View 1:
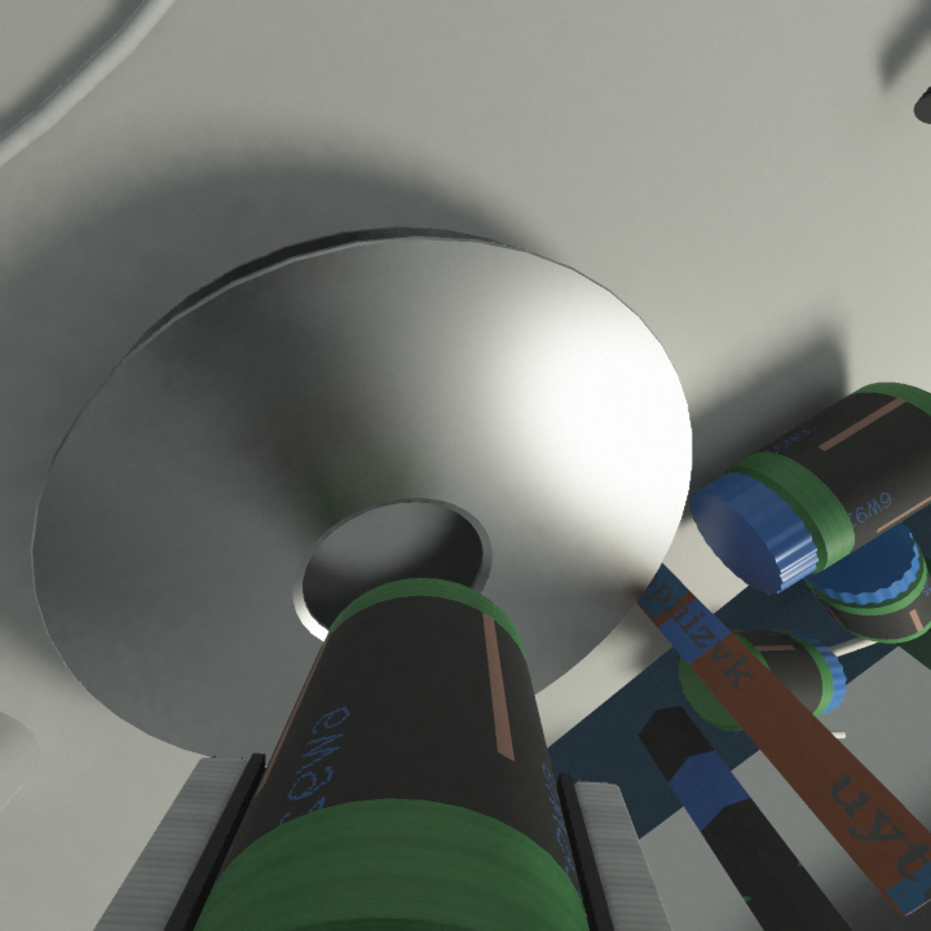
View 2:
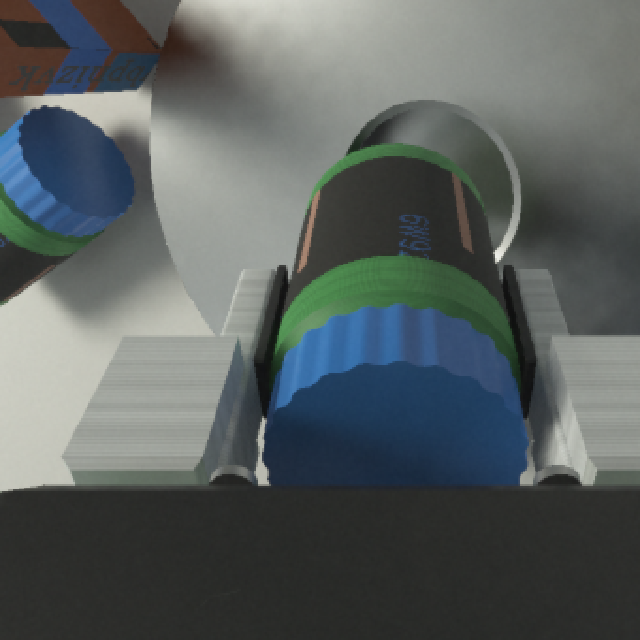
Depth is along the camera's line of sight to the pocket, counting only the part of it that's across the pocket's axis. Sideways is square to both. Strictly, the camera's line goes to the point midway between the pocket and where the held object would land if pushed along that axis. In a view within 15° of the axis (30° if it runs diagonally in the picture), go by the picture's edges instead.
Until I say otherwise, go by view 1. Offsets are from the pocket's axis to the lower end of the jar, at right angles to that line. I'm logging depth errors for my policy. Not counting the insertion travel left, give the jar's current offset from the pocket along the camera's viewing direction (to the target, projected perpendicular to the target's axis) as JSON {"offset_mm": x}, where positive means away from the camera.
{"offset_mm": -1.4}

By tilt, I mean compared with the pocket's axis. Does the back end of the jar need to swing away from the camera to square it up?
Yes

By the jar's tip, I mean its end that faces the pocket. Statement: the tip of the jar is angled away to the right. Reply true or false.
true

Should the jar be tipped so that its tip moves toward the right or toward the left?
Its tip should move toward the left.

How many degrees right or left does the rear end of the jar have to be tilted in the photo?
14.1° right.
